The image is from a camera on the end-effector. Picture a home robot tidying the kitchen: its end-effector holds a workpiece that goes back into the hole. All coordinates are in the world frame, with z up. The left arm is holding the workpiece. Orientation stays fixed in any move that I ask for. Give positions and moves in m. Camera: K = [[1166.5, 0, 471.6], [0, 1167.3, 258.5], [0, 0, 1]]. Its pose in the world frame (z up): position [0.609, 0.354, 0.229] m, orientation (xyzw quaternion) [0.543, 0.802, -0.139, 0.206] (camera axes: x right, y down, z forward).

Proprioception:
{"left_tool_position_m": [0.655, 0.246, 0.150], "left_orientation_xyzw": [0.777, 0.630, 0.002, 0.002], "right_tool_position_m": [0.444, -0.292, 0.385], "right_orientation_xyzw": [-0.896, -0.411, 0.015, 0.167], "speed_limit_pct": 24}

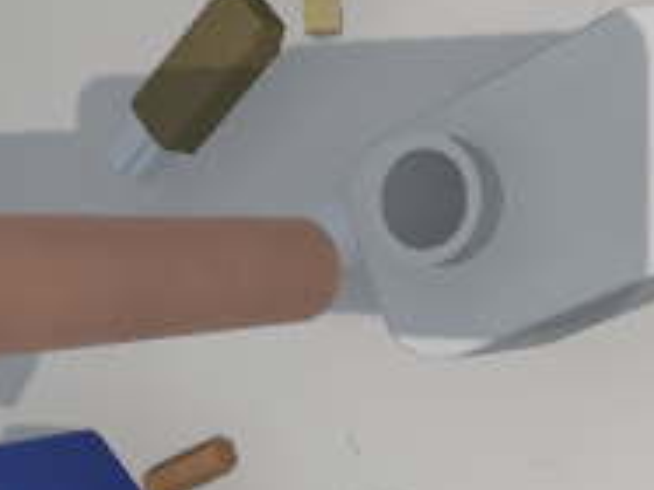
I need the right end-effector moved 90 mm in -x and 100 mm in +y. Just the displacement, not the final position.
[-0.090, 0.100, 0.000]
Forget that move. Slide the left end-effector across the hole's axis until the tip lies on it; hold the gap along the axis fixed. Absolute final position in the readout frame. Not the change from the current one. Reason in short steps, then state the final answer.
Now at [0.655, 0.246, 0.150]
Move by [-0.015, 0.003, 0.000]
x: 0.655 - 0.015 = 0.640
y: 0.246 + 0.003 = 0.249
z: 0.150 + 0.000 = 0.150
Final answer: [0.640, 0.249, 0.150]
